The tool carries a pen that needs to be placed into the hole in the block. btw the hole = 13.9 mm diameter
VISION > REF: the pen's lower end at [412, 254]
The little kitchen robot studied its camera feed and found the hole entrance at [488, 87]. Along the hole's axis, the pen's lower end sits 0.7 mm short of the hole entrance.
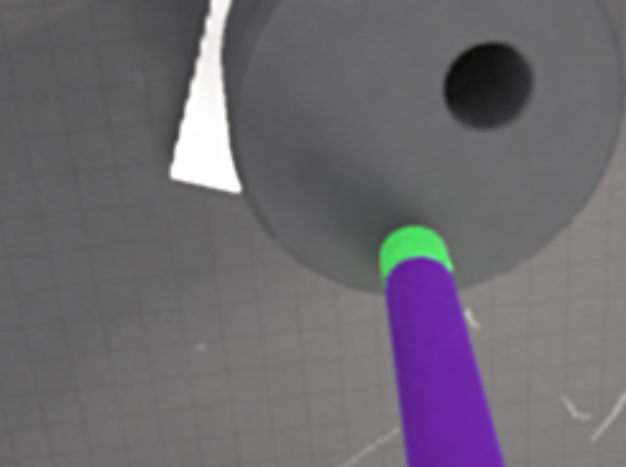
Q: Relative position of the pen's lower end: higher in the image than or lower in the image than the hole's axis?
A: Lower

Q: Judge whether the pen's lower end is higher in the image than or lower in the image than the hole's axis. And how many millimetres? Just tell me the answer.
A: Lower, 28.2 mm

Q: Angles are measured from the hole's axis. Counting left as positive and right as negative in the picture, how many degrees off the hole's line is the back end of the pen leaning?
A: 7°

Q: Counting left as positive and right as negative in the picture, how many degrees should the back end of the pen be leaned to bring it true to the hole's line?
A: -7°

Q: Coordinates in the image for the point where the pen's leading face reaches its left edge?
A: [385, 253]

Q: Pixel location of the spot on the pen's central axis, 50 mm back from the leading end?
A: [450, 441]

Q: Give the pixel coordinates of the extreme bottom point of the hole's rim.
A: [484, 129]

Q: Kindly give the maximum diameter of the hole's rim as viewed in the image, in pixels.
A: 92 px

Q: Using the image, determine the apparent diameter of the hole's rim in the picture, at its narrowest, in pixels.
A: 82 px

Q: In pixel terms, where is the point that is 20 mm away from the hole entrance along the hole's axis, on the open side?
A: [529, 125]

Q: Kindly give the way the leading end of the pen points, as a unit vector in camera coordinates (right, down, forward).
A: [0.07, -0.40, 0.91]

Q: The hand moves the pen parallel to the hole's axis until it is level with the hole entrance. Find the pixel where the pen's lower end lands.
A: [411, 252]

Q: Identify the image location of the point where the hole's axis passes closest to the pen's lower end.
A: [489, 88]
